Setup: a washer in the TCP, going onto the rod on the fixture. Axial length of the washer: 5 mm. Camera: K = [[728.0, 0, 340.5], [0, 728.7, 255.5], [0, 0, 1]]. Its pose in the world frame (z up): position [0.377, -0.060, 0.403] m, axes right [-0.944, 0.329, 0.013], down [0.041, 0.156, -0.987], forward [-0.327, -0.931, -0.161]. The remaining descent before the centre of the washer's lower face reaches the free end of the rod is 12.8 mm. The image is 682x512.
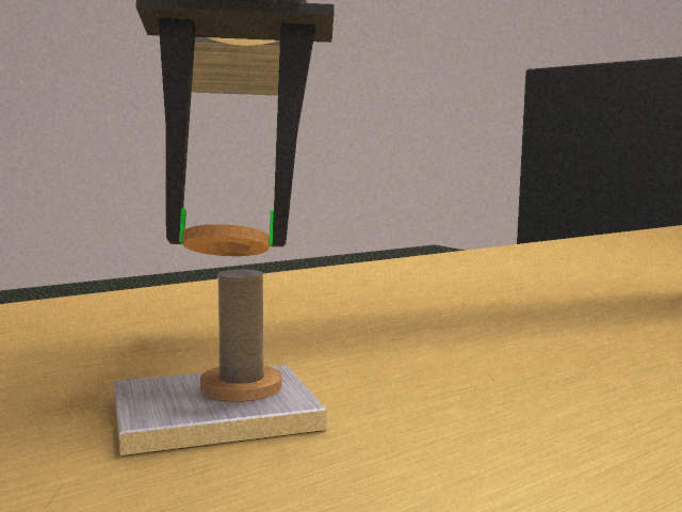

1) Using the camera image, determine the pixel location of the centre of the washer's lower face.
(226, 247)
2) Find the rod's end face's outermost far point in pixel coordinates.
(240, 269)
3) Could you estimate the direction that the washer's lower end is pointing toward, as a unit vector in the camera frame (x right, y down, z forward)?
[-0.02, 0.98, -0.22]
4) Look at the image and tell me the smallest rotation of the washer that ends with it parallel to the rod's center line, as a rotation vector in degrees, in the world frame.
[-20, 7, 0]
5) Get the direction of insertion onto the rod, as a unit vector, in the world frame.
[0.00, 0.00, -1.00]
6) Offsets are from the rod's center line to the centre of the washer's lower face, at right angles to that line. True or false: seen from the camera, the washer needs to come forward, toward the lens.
False
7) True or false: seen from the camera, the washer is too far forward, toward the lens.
True
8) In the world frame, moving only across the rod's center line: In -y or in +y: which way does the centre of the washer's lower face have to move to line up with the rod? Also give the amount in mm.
-y, 7 mm
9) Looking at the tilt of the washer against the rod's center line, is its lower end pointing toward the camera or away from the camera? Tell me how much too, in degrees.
Toward, 21.5 degrees
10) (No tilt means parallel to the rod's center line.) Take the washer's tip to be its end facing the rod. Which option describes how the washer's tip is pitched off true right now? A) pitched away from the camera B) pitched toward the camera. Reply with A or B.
B
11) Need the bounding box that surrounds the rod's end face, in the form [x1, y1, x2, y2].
[217, 269, 263, 277]
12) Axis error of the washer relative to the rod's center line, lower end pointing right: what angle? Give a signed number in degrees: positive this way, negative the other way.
-3.3
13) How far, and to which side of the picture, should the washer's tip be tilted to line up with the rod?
3.3° to the right
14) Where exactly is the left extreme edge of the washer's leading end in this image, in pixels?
(182, 245)
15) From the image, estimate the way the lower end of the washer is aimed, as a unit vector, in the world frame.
[0.13, 0.35, -0.93]
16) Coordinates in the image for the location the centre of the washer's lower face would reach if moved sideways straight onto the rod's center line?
(240, 244)
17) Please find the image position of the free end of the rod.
(240, 273)
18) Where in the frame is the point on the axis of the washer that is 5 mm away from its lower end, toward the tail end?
(226, 235)
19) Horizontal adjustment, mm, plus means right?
6 mm
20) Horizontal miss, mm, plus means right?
-6 mm
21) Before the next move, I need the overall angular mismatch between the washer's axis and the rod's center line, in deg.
21.7 degrees
